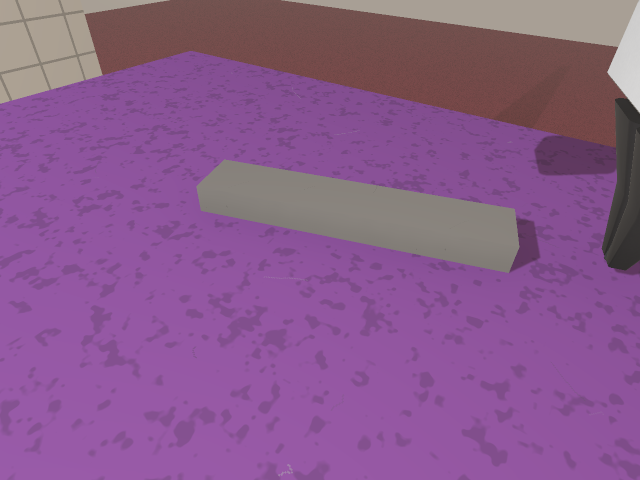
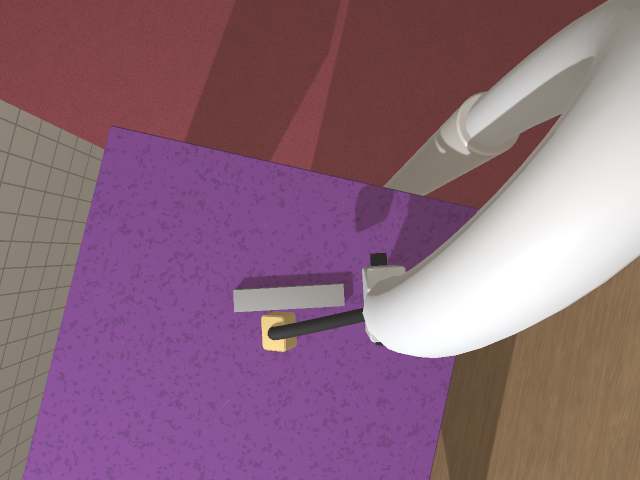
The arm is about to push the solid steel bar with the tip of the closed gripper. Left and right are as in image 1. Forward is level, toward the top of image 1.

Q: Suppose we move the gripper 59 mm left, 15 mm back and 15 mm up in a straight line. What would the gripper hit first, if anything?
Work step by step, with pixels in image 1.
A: Path of the gripper's tip: [612, 260] to [497, 255]
Height above the table: 7 mm to 21 mm
Nothing is in the way.
Answer: Nothing
